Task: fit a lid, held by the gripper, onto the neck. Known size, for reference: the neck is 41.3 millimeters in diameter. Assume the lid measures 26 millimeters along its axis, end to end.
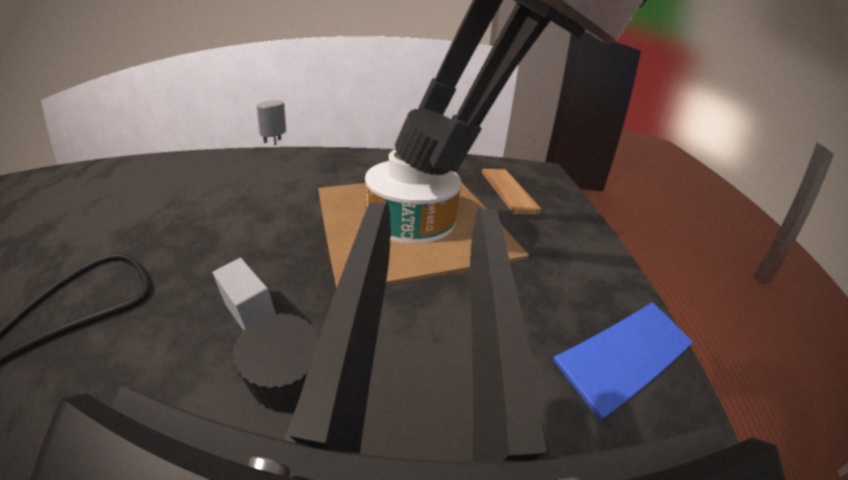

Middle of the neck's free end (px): [415, 155]
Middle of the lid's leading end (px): [423, 155]
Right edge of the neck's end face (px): [439, 157]
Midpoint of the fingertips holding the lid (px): [433, 142]
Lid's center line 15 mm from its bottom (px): [432, 138]
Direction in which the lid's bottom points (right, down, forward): [-0.39, 0.63, 0.67]
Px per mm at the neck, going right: 1.3
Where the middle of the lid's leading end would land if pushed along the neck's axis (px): [422, 165]
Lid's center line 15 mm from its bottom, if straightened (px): [425, 135]
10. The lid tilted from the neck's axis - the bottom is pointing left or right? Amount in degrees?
19 deg left
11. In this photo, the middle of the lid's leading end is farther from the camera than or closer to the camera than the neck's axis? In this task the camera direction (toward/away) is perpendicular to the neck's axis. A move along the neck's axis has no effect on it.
Closer
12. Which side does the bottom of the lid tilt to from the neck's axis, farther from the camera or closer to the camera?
Farther
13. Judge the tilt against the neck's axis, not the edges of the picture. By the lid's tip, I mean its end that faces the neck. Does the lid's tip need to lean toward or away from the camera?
It needs to lean toward the camera.
